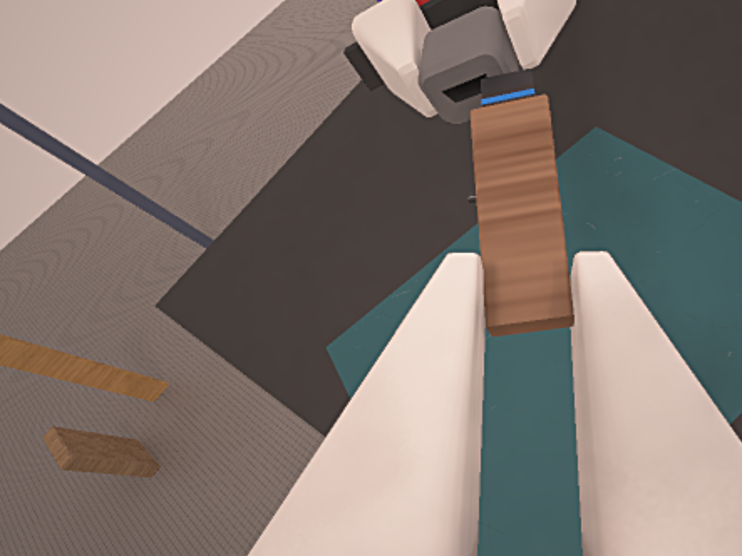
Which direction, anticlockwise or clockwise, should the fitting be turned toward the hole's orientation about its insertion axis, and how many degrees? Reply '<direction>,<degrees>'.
anticlockwise,12
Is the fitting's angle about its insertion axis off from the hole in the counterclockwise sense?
No.
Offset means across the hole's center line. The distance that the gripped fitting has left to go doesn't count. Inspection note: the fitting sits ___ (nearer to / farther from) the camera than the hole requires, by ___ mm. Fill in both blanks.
Nearer to, 4.7 mm
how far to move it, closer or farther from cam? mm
farther, 4.7 mm
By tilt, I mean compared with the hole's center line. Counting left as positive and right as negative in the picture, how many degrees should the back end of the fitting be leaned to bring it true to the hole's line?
3°
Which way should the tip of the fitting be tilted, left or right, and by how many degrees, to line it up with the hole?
Right, 3 degrees
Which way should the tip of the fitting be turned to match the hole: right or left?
Right
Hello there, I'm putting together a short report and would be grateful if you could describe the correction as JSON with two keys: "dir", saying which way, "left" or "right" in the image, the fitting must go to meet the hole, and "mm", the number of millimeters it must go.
{"dir": "left", "mm": 10.4}
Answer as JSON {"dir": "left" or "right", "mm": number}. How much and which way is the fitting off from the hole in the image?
{"dir": "right", "mm": 10.4}
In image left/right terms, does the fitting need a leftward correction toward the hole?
Yes
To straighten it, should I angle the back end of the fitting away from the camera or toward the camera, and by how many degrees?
Away from the camera, 2 degrees
